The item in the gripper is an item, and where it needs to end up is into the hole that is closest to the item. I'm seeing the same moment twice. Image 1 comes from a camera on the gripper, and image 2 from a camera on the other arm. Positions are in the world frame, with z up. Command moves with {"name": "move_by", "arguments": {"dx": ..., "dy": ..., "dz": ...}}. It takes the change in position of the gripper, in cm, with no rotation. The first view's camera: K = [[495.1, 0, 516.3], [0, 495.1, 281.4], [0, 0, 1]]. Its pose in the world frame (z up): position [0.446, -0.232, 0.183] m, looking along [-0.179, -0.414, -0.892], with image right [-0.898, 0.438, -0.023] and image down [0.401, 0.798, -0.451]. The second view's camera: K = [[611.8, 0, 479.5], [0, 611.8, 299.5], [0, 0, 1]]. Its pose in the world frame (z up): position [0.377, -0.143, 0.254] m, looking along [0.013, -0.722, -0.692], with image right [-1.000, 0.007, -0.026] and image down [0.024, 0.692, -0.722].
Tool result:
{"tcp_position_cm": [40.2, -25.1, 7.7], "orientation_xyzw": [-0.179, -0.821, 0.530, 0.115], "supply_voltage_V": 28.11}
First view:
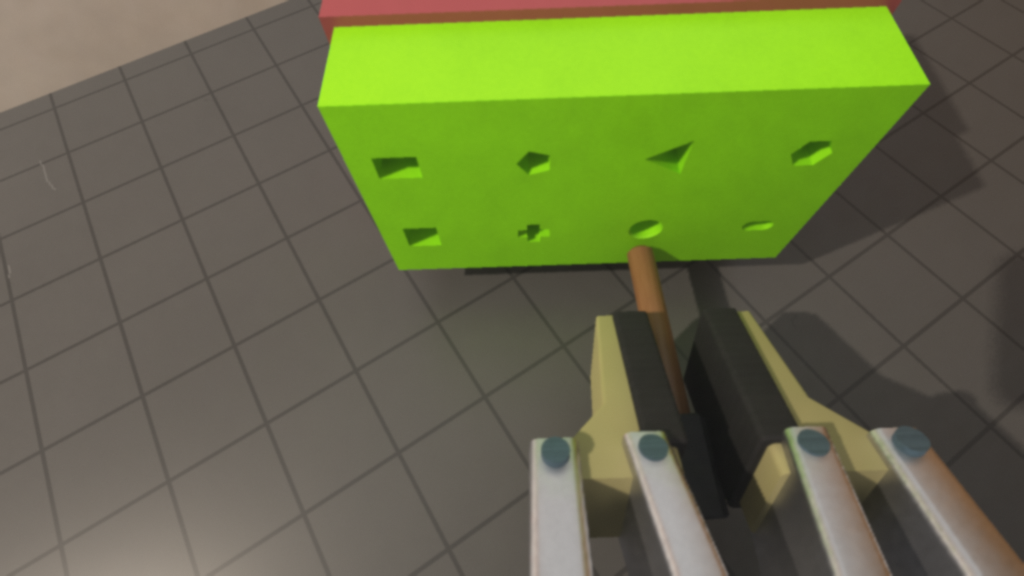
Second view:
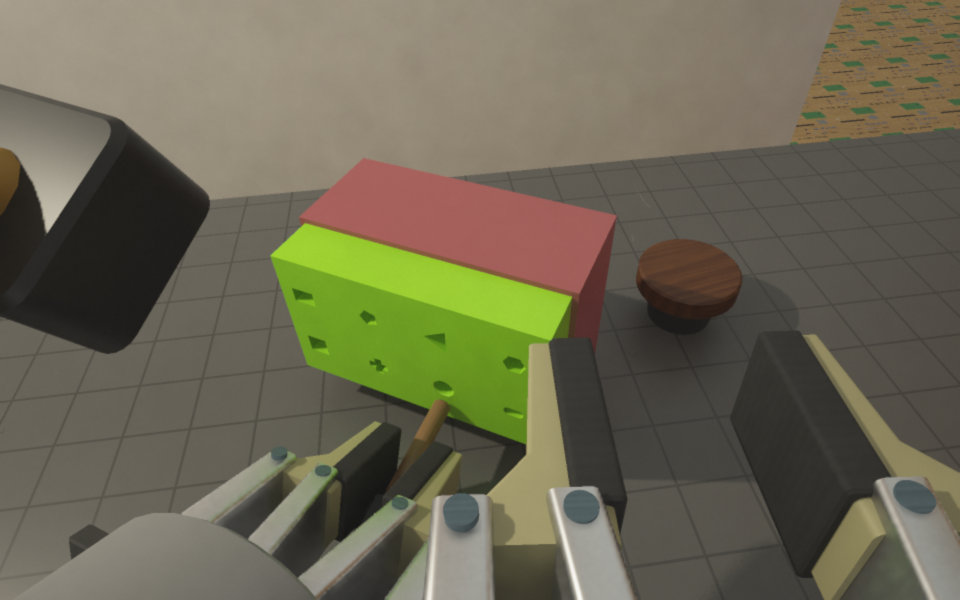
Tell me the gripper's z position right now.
7.7
